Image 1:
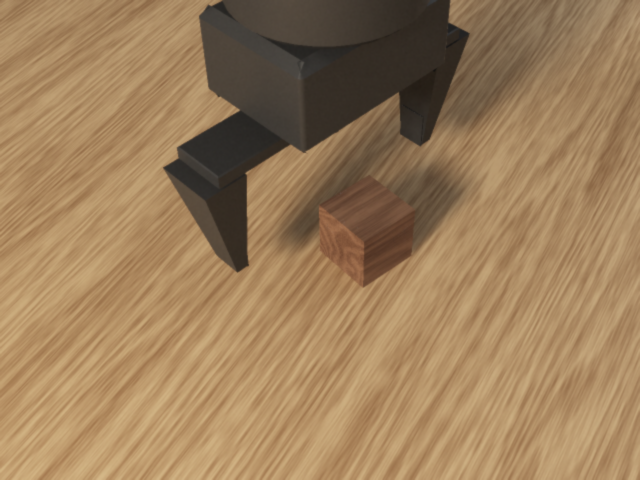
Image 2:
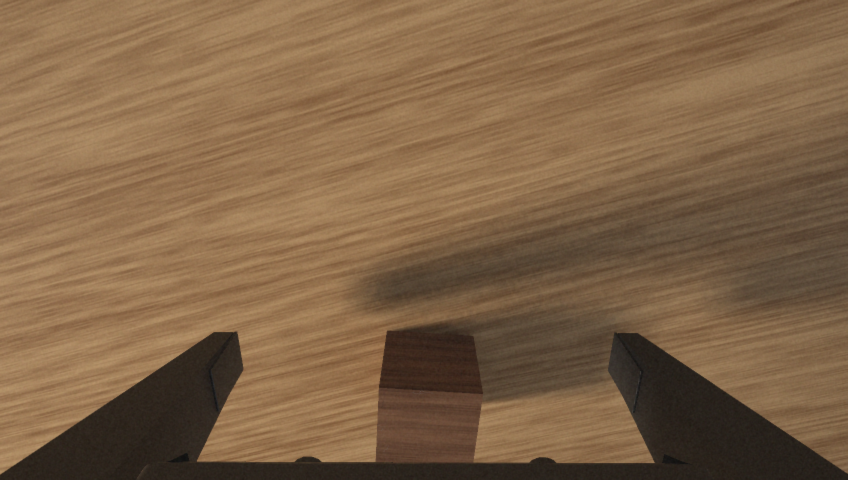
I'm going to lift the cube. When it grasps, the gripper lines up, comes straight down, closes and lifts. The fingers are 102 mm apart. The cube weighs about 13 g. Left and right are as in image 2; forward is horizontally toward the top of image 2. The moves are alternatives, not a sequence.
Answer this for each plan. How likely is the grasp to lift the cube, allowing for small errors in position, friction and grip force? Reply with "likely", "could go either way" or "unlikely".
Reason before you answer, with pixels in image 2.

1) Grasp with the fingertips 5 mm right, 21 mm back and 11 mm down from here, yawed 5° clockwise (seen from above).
Open fingertips: (279, 375) and (602, 397)
Their height above the table: 9 mm
Way in: clear.
The fingers overlap it by 19 mm from their tips.
Width at the pads: 27 mm
Once gripped, the pads press on it head-on.
Weight: about 13 g
Center of mass: (427, 397), 1 mm horizontally from the middle of where it's gripped
The pads can hold that.
Answer: likely

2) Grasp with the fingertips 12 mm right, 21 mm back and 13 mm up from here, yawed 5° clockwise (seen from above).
Open fingertips: (278, 432) and (657, 457)
Their height above the table: 33 mm
Way in: clear.
Between the pads: nothing. They close 5 mm short of it.
Answer: unlikely
